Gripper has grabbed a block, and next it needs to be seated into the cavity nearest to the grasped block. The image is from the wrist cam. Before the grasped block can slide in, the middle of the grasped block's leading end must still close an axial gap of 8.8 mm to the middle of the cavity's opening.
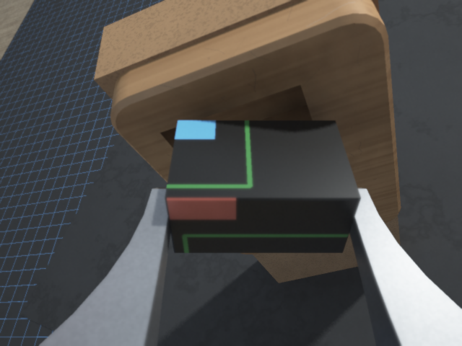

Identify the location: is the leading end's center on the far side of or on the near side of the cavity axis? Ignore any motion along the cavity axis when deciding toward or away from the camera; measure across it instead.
near side
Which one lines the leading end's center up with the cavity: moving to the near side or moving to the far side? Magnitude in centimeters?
far side, 0.25 cm
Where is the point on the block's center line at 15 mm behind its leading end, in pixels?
(257, 186)
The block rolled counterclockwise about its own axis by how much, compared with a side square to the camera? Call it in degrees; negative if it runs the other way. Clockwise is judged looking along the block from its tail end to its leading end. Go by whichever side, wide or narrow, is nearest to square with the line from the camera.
-5.5
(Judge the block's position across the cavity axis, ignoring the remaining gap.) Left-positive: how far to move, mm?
3.7 mm
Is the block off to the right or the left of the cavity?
It's off to the right.
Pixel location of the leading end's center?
(254, 148)
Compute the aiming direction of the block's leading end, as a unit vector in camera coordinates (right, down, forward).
[0.00, -0.69, 0.73]
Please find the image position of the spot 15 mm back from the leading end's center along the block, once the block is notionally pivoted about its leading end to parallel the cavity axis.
(261, 193)
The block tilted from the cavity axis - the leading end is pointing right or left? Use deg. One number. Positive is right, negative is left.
+3.1
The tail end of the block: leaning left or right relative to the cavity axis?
left
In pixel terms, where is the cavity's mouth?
(239, 132)
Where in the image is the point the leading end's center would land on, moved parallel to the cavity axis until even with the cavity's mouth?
(251, 124)
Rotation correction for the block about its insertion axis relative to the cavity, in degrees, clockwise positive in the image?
-22.1
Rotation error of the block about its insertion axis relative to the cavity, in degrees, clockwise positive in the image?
+22.1
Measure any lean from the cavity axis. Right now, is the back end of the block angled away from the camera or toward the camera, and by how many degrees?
Toward the camera, 11.4 degrees
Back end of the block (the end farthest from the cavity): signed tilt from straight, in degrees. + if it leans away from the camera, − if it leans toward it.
-11.4°
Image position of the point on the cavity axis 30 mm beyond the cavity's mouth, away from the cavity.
(250, 222)
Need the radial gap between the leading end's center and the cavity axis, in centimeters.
0.45 cm
